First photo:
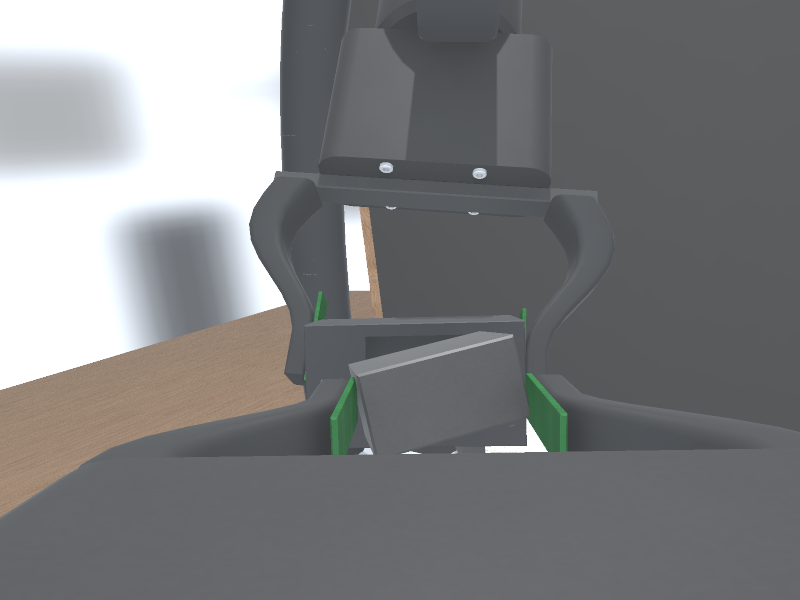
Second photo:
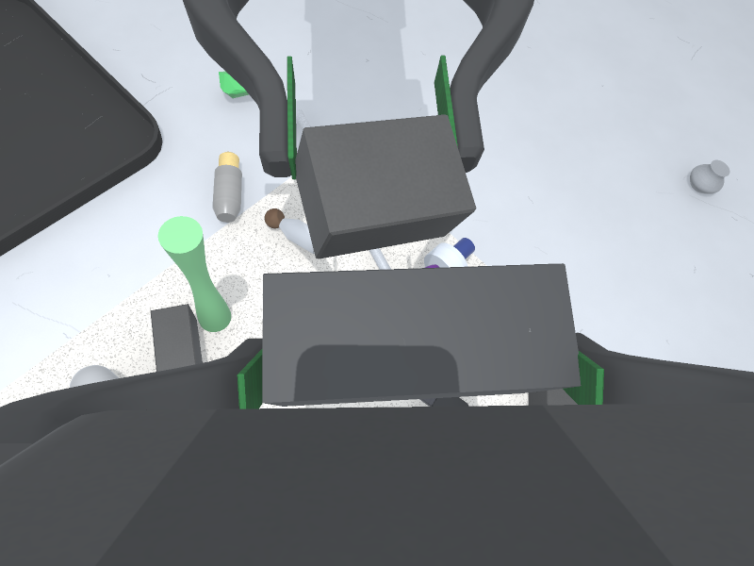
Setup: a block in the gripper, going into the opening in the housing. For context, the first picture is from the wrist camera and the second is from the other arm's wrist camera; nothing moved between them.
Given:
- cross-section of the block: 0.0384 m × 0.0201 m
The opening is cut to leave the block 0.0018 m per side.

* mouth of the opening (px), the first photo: (434, 373)
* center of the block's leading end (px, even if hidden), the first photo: (423, 382)
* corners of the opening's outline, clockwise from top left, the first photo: (365, 336), (503, 333), (504, 411), (367, 413)
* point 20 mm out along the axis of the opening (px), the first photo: (436, 386)
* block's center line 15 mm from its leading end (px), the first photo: (435, 389)
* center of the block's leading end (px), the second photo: (394, 236)
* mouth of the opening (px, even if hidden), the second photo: (383, 286)
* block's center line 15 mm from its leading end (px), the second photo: (379, 182)
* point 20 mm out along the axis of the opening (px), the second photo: (379, 211)
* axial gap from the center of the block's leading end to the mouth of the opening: 13 mm
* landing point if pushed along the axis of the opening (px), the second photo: (398, 285)
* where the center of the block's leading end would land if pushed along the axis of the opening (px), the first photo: (423, 374)

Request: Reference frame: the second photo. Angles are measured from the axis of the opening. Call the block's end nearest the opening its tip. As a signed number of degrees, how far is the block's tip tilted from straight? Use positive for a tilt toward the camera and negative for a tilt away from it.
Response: -5°

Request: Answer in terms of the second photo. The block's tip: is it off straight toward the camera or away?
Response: Away, by 5°.

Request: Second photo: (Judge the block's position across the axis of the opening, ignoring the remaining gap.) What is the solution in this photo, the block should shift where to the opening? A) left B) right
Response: A

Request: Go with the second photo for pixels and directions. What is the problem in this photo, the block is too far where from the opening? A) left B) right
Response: B

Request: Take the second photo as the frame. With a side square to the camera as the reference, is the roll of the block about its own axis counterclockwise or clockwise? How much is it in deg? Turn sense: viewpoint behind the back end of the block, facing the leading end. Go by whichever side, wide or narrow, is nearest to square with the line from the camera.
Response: 22 degrees counterclockwise

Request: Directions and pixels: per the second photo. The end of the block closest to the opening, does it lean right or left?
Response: It leans right.

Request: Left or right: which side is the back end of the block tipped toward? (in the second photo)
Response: Left

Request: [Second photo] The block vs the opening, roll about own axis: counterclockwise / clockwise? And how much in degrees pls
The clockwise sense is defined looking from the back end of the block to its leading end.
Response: 12 degrees counterclockwise

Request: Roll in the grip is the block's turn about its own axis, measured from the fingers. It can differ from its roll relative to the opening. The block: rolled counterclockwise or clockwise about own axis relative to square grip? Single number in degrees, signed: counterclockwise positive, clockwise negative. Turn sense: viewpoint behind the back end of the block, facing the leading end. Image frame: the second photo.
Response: +12
